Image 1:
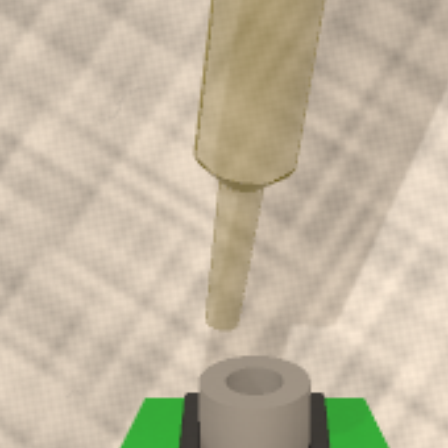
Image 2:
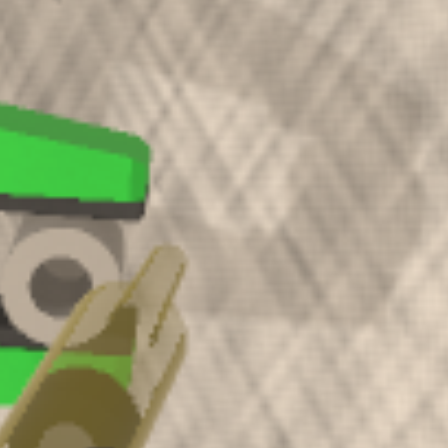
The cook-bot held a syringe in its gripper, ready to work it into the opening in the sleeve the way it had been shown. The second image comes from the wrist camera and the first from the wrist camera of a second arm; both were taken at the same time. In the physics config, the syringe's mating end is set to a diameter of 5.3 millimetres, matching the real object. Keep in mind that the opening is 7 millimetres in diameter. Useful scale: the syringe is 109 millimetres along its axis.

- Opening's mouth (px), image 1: x=254, y=381
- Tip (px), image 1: x=222, y=320
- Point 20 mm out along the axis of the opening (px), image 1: x=254, y=223
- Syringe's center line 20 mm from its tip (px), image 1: x=242, y=181
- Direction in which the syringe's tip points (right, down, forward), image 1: [-0.13, 0.77, 0.62]
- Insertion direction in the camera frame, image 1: [0.00, 0.87, 0.49]
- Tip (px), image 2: x=167, y=262
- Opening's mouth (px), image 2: x=60, y=287
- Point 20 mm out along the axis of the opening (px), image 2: x=51, y=330
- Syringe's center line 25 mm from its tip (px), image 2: x=123, y=345
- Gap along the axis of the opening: 2.5 mm
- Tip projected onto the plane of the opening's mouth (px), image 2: x=167, y=258
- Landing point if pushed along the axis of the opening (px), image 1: x=222, y=338

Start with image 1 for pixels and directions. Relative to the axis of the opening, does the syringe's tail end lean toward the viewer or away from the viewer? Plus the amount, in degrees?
10 deg toward

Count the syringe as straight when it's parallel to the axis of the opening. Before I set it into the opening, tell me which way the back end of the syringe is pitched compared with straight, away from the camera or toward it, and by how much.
Toward the camera by 10°

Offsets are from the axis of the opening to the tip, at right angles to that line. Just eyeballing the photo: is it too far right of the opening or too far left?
It's too far left.

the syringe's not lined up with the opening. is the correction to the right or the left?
to the right

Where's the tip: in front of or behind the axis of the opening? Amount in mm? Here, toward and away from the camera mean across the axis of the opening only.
11.5 mm behind

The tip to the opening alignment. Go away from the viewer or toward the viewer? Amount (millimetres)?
11.5 mm toward

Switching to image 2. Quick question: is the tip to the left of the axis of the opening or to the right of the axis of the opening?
Right

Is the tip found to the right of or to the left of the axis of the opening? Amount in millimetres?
11.6 mm right
